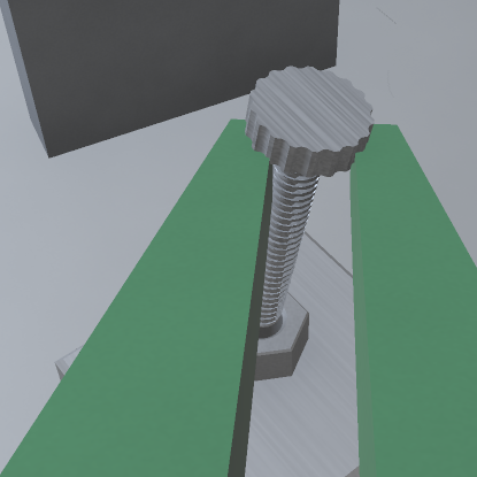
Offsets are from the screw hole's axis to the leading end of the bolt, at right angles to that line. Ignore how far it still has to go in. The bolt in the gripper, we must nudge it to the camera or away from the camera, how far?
Away from the camera, 4 mm.
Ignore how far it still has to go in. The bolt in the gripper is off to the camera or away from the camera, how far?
To the camera, 4 mm.
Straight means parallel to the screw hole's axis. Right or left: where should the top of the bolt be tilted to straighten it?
left
